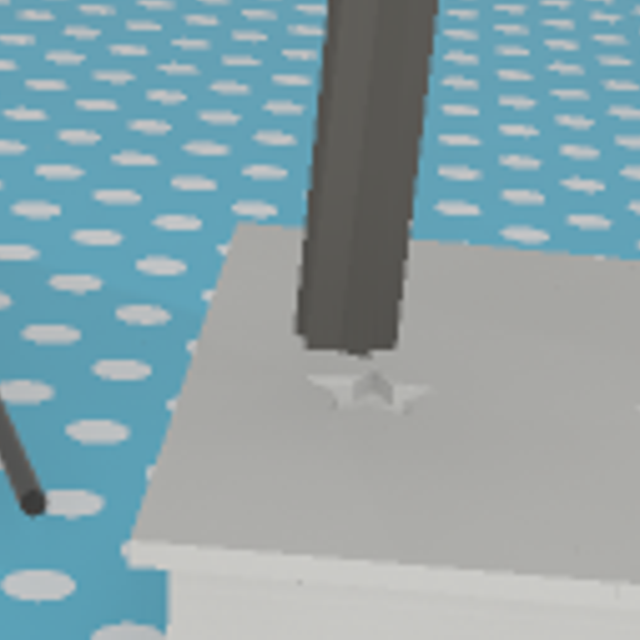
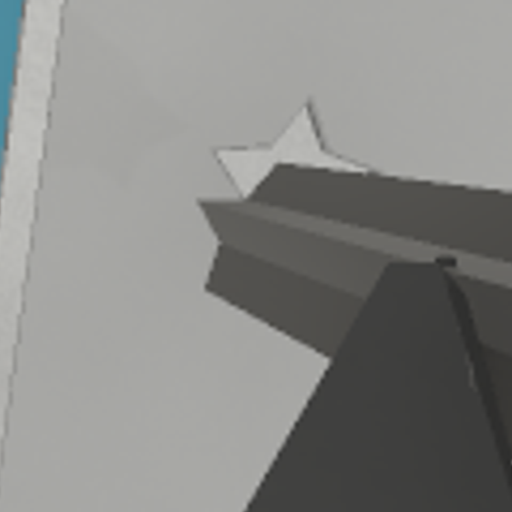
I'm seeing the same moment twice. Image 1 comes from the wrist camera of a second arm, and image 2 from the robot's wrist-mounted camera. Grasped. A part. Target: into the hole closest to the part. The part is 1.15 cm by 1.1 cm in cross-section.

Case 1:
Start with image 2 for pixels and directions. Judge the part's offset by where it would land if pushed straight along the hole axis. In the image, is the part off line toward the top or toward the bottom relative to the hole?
Toward the bottom
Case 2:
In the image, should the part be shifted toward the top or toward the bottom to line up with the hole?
Toward the top
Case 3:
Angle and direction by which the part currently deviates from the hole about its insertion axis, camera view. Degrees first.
4° clockwise
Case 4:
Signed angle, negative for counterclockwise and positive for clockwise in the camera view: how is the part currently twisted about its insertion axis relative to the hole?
4°
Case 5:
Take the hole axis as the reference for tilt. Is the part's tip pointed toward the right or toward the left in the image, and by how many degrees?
Toward the left, 4°
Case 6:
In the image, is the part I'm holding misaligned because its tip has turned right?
No
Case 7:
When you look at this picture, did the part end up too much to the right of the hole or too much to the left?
left
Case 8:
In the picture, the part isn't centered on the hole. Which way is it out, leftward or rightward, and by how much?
Leftward, 3.9 mm
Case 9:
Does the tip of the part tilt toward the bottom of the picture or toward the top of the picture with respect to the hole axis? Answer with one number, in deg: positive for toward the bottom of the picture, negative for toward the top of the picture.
6
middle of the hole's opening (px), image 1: (372, 391)
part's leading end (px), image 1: (342, 344)
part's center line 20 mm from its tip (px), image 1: (363, 161)
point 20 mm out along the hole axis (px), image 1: (383, 218)
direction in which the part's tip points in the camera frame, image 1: [-0.15, 0.89, 0.43]
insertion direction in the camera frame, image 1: [-0.10, 0.84, 0.53]
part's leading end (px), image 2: (260, 237)
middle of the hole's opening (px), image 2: (293, 190)
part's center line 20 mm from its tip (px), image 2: (337, 263)
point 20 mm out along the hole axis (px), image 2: (354, 236)
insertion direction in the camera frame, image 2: [-0.04, -0.27, 0.96]
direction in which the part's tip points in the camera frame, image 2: [-0.10, -0.17, 0.98]
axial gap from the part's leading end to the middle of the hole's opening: 6.4 mm
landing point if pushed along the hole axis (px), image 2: (246, 223)
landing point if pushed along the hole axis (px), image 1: (339, 399)
